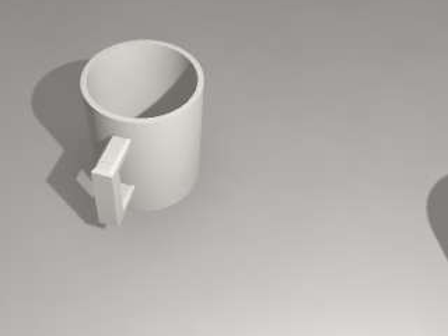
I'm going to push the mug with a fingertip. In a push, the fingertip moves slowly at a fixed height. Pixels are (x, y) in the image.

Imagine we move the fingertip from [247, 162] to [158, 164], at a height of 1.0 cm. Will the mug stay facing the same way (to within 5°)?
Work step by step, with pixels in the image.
In the image, it goes mostly left.
The center of mass is at [141, 139]. Projected to the push's height, it's at [143, 164].
The push's line passes through the center of mass.
Pushing left, through the center of mass, slides it with almost no turn.
Answer: Yes.
